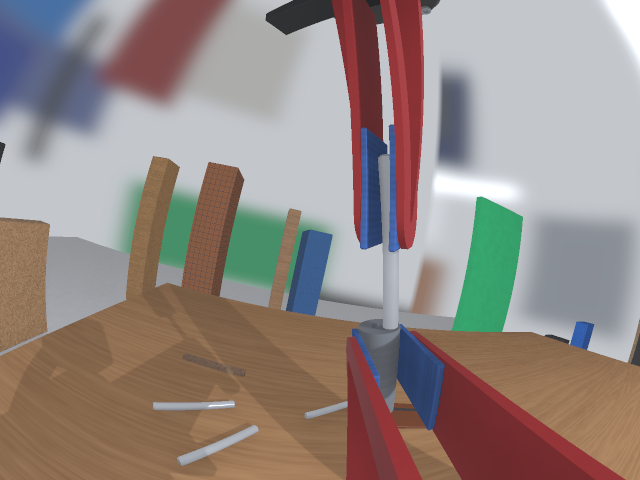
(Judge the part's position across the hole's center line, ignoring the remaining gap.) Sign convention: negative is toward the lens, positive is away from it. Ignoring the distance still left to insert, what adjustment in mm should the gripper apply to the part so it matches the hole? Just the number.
2.4
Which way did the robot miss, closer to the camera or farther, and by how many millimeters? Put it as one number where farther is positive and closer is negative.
-2.4 mm
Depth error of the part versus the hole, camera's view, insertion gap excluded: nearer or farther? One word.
nearer
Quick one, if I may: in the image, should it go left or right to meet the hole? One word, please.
left
